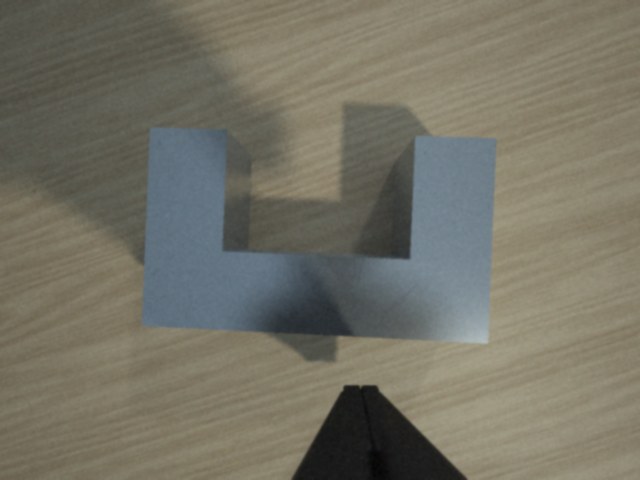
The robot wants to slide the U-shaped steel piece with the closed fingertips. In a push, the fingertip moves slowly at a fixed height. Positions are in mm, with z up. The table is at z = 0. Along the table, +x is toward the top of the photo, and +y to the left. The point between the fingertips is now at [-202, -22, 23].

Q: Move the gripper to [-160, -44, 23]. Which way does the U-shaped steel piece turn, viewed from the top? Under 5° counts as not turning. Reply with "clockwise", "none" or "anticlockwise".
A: anticlockwise

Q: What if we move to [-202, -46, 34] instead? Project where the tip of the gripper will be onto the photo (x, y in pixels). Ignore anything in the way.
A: [440, 421]
